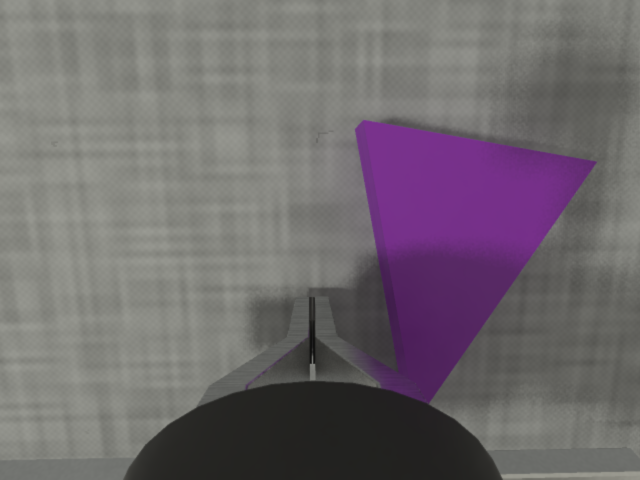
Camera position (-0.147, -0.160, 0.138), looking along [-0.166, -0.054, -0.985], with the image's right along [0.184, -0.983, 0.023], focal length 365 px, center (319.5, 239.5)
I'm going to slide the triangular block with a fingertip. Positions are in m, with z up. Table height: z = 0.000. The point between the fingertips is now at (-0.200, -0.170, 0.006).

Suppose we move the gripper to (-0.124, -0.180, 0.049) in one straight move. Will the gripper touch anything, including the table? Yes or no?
No
